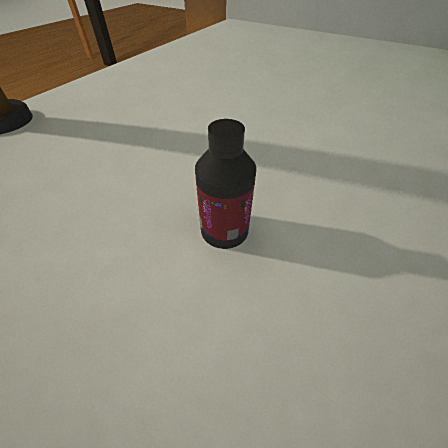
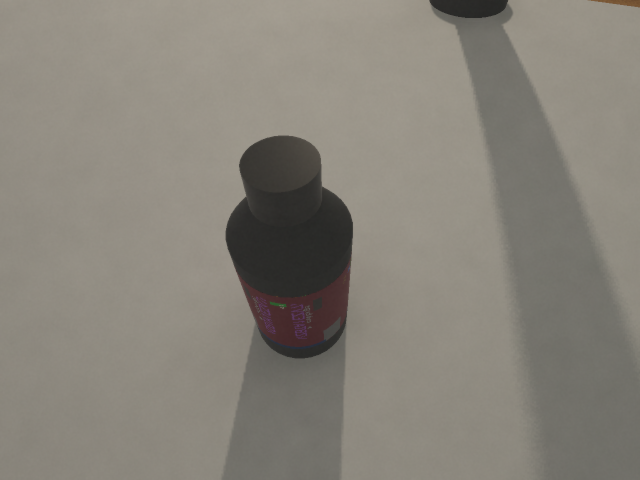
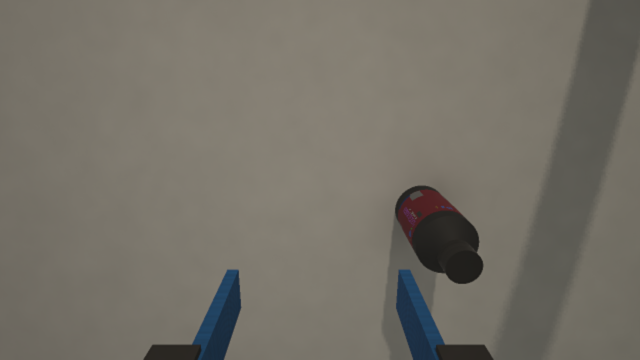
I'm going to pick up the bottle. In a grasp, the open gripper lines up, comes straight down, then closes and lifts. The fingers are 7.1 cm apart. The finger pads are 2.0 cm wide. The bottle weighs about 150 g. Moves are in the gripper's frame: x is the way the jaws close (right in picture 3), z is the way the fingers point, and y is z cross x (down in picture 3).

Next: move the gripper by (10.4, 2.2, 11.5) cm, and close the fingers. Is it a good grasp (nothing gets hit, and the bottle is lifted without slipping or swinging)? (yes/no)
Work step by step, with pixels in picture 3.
Open fingertips: (406, 228) and (496, 228)
Their height above the table: 9.7 cm
Way in: clear.
The fingers overlap it by 2.3 cm from their tips.
They meet a corner or a slope.
That's too steep for friction to hold.
Answer: no
